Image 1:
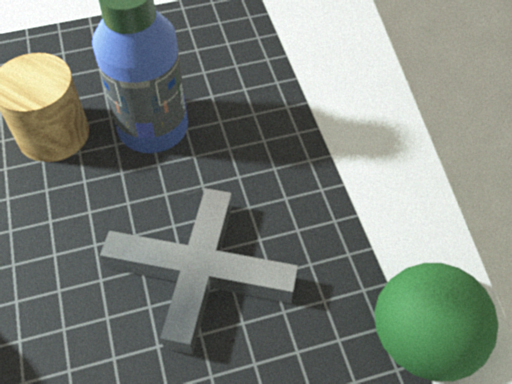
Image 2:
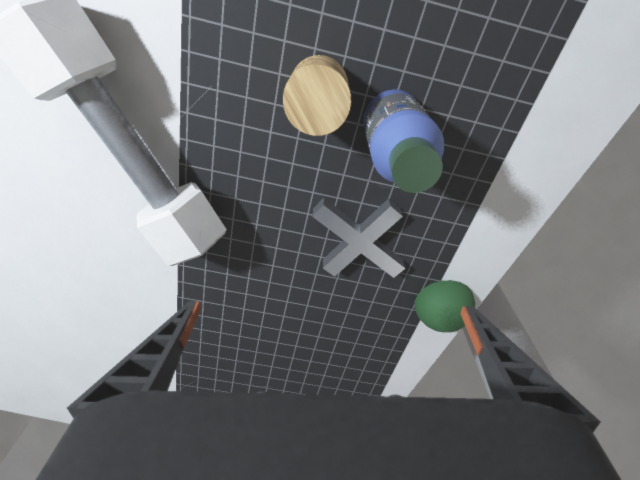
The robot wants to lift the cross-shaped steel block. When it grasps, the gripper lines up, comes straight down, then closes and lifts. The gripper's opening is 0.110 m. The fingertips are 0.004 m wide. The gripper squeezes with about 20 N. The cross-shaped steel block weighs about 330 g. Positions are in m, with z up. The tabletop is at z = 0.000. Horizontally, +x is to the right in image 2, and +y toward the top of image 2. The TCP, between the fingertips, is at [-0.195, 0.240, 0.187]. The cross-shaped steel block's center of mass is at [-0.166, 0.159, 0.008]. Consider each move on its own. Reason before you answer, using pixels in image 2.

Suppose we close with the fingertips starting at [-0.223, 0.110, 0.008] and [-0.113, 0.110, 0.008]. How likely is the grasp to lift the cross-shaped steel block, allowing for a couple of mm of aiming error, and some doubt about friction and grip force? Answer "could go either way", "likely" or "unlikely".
Open fingertips: [301, 278] and [409, 280]
Their height above the table: 0.008 m
Way in: clear.
Between the pads: nothing. They close 0.007 m to the side of it.
Answer: unlikely

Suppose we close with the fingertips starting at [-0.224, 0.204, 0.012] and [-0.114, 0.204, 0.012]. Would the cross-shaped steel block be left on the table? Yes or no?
Open fingertips: [297, 197] and [423, 199]
Their height above the table: 0.012 m
Way in: clear.
Between the pads: nothing. They close 0.003 m to the side of it.
Answer: Yes

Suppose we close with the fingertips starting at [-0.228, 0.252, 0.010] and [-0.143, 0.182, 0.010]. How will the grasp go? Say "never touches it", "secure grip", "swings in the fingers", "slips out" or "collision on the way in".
Open fingertips: [290, 143] and [387, 219]
Their height above the table: 0.010 m
Way in: a finger hits the cross-shaped steel block at [390, 221].
Answer: collision on the way in

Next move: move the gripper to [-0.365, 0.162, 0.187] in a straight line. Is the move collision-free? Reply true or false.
Path of the gripper's tip: [329, 307] to [16, 405]
Height above the table: 0.187 m to 0.187 m
Nothing is in the way.
Answer: true

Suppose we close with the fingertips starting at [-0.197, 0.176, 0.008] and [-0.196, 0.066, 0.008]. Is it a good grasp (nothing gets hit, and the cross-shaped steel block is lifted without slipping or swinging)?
Open fingertips: [327, 222] and [327, 310]
Their height above the table: 0.008 m
Way in: a finger hits the cross-shaped steel block at [325, 225].
Answer: No.

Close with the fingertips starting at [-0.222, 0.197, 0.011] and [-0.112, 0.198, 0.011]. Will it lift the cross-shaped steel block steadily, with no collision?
Open fingertips: [299, 204] and [424, 205]
Their height above the table: 0.011 m
Way in: clear.
The fingers overlap it by 0.004 m from their tips.
They only catch its edge, so the first finger pushes it aside.
Answer: No

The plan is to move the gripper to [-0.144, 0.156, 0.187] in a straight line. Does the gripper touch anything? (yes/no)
Path of the gripper's tip: [329, 307] to [420, 423]
Height above the table: 0.187 m to 0.187 m
Nothing is in the way.
Answer: no
